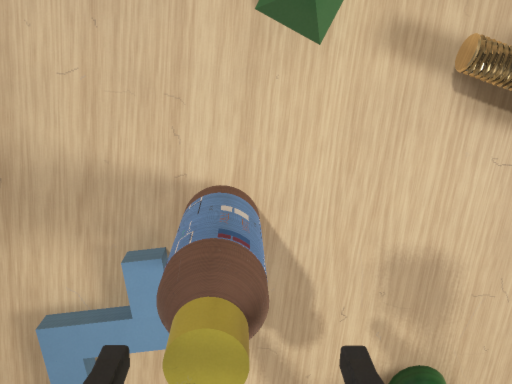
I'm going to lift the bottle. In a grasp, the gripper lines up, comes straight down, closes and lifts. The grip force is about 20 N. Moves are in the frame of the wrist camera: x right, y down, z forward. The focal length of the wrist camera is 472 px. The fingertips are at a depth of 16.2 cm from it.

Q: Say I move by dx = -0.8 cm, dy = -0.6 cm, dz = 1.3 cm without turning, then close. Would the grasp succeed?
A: Yes

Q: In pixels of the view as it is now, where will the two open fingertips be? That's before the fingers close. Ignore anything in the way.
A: [117, 328] and [311, 328]
